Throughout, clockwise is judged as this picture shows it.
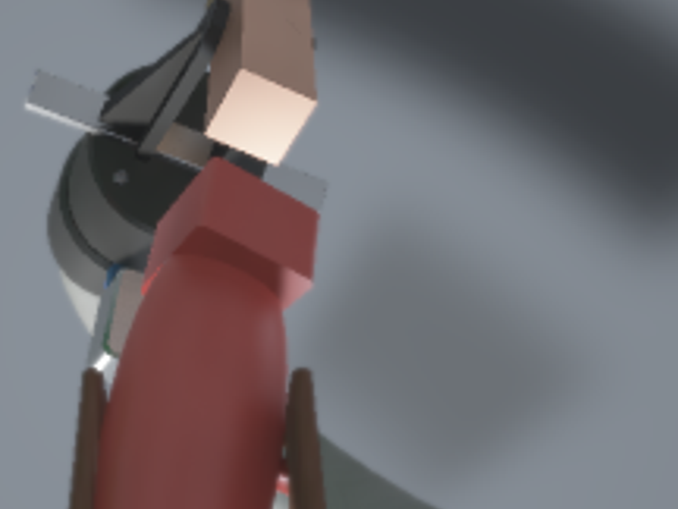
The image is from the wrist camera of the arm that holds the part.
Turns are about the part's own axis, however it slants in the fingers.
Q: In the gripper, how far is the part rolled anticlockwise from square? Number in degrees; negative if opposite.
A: -29

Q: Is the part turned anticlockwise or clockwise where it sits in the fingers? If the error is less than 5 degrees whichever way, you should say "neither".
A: clockwise
